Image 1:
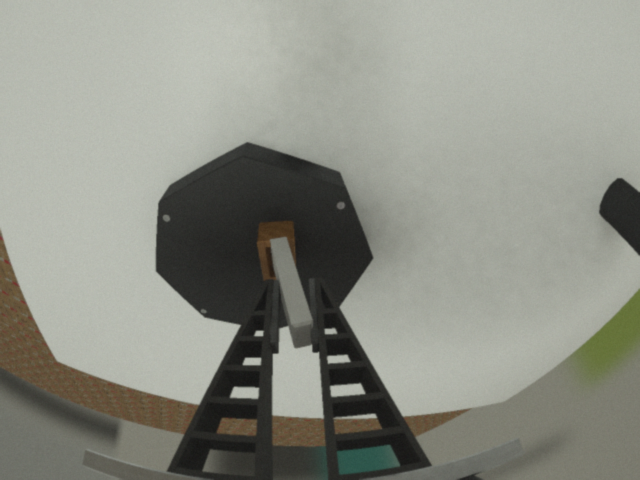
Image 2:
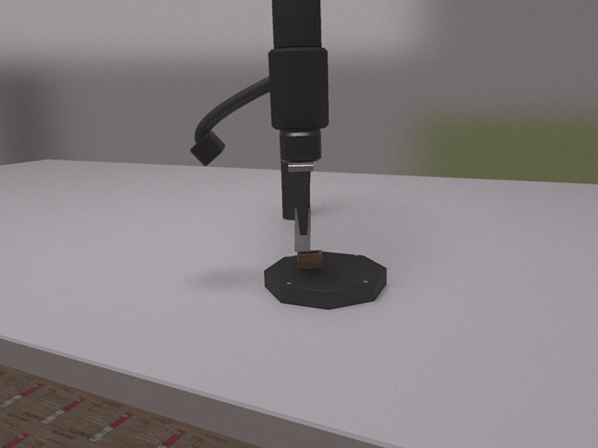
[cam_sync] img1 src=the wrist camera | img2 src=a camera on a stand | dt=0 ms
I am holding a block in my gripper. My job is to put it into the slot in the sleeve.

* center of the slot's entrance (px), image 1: x=278, y=262
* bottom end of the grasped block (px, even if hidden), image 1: x=279, y=250
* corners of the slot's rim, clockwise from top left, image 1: x=265, y=247, x=287, y=245, x=289, y=276, x=269, y=277
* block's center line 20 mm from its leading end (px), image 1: x=287, y=282
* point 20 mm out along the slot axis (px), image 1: x=278, y=294
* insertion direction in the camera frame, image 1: [-0.11, -0.64, 0.76]
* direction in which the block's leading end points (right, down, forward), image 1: [-0.28, -0.64, 0.71]
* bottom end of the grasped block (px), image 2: x=302, y=251
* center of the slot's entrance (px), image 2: x=309, y=252
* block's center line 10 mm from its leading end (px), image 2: x=302, y=242
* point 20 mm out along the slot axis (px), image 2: x=309, y=234
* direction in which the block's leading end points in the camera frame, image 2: [-0.01, 1.00, 0.08]
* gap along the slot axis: 0.9 mm
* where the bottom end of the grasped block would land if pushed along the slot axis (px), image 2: x=302, y=252
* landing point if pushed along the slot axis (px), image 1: x=279, y=249

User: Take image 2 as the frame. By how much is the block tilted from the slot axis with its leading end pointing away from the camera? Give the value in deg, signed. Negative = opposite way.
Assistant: -10

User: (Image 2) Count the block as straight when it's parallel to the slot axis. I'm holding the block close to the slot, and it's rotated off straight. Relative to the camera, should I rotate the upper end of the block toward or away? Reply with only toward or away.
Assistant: toward

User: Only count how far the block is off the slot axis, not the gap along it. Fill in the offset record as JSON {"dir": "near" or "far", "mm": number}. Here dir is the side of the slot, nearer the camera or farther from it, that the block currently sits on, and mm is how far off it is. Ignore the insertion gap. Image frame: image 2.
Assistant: {"dir": "far", "mm": 1.3}

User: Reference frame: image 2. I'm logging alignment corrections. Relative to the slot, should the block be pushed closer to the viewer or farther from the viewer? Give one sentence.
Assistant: It should be pushed closer to the viewer.

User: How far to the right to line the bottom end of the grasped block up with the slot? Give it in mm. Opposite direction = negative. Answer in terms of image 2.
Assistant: 7.9

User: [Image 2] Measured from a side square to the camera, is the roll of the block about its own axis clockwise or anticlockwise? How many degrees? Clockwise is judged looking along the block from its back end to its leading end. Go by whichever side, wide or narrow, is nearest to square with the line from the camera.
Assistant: Hard to tell from this view: somewhere between 19° clockwise and 11° anticlockwise. A closer look or another angle would help.
